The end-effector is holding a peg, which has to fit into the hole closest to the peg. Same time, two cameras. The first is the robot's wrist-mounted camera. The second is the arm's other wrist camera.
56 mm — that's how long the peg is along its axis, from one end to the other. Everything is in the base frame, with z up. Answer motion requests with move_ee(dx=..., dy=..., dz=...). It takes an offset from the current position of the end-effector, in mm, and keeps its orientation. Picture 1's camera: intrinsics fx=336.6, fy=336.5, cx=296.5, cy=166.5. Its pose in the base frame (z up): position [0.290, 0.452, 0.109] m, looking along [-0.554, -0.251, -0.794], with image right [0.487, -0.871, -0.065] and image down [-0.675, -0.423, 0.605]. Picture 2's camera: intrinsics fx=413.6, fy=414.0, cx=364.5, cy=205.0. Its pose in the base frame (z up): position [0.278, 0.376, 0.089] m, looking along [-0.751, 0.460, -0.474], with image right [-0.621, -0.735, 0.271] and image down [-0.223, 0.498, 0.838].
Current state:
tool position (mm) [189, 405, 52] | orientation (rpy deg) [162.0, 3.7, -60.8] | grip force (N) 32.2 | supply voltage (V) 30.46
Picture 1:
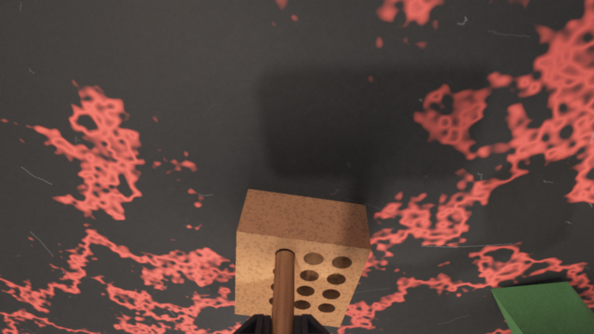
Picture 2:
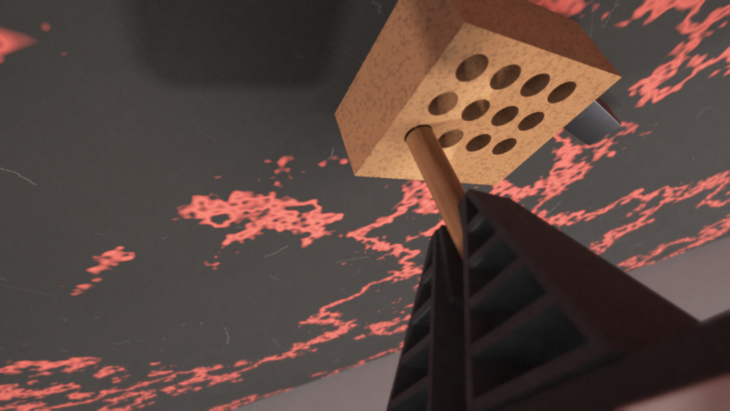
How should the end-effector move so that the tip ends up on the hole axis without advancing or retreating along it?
move_ee(dx=0, dy=0, dz=0)
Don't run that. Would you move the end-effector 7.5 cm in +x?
move_ee(dx=75, dy=0, dz=0)
